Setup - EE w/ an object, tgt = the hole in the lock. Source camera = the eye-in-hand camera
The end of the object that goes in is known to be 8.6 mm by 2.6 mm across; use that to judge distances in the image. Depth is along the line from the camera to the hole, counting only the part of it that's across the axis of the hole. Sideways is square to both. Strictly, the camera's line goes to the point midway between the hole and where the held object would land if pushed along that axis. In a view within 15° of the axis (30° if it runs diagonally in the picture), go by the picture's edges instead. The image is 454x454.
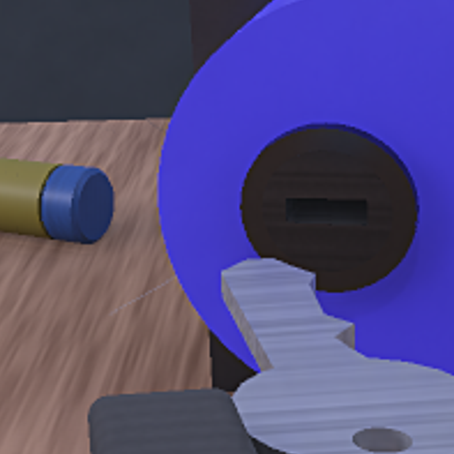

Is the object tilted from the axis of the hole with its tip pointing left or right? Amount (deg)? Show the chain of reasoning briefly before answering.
Tip at (259, 271)
30 mm back along its center line: (338, 394)
If it were straight, that would be at (191, 394)
The difference has a component of 130.6 px right
At about 13.29 px/mm, that's 130.6 / 13.29 = 9.8 mm
Its tail end leans asin(9.8 / 30) = 19° that way, so its tip points left
So: 19° left
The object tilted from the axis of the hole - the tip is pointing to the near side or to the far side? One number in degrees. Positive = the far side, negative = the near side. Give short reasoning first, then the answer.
Tip at (259, 271)
30 mm back along its center line: (338, 394)
If it were straight, that would be at (191, 394)
The difference has a component of 59.1 px to the near side
At about 11.32 px/mm, that's 59.1 / 11.32 = 5.2 mm
Its tail end leans asin(5.2 / 30) = 10° that way, so its tip points to the far side
So: +10
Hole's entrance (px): (326, 211)
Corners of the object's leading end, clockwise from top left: (245, 259), (271, 257), (273, 282), (247, 284)
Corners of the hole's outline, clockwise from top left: (285, 197), (366, 199), (367, 225), (286, 222)
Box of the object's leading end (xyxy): [245, 257, 273, 284]
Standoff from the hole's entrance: 25.0 mm
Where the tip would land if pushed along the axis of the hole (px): (298, 199)
